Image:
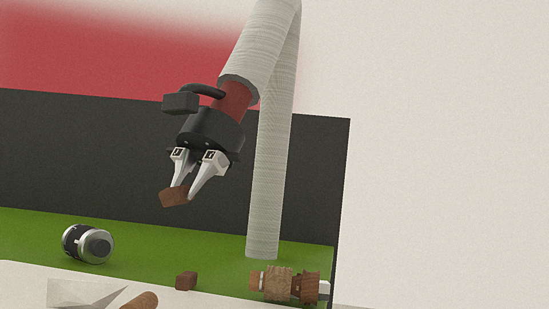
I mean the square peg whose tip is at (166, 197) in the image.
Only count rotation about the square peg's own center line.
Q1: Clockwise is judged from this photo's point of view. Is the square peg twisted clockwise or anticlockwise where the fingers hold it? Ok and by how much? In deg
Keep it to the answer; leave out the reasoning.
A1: 30 deg anticlockwise
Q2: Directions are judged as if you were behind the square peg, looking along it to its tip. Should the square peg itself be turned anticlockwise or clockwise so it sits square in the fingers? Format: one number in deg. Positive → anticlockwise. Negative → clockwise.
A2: +30
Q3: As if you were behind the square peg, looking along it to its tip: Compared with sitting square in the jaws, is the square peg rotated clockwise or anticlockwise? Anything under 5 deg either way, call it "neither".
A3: clockwise
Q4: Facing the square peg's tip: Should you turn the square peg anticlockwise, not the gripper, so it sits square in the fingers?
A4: no
